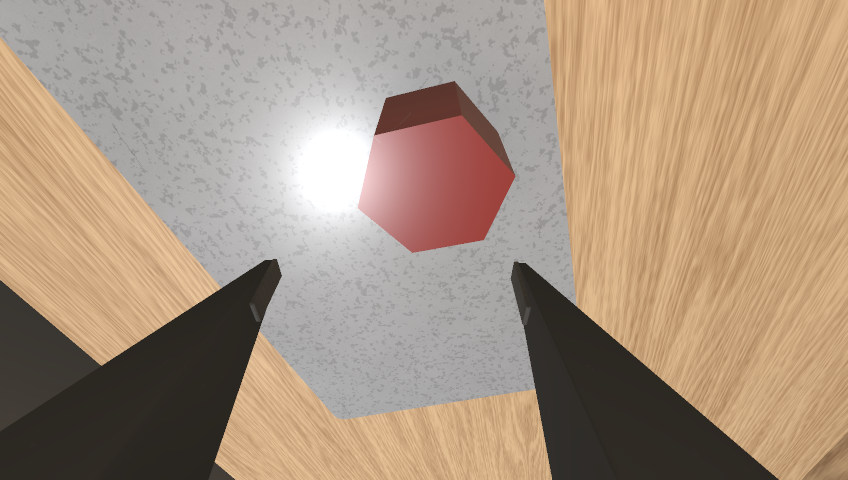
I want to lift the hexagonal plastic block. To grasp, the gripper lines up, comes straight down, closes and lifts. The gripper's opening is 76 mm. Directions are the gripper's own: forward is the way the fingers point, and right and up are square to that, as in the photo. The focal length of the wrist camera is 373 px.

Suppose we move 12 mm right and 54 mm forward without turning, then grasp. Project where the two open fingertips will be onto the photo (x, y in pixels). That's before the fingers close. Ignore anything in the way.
(345, 188) and (517, 189)

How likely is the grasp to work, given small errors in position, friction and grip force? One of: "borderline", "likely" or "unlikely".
likely

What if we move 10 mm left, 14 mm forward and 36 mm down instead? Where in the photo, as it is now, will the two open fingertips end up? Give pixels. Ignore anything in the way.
(286, 310) and (469, 312)

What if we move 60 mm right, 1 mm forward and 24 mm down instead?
(457, 315) and (664, 318)

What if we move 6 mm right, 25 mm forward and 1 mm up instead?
(315, 221) and (515, 223)

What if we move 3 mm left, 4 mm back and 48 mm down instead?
(297, 366) and (489, 368)
